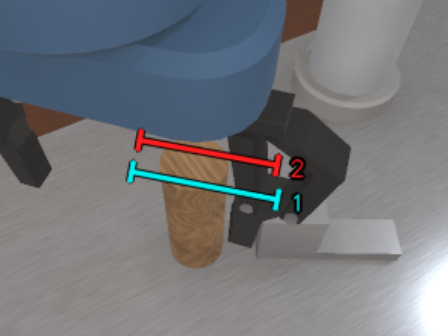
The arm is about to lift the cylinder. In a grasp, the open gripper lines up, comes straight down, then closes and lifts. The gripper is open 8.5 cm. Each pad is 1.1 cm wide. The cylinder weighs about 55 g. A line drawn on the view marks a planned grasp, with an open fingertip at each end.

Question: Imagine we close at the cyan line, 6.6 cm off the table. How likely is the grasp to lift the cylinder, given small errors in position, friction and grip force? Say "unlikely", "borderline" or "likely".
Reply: likely
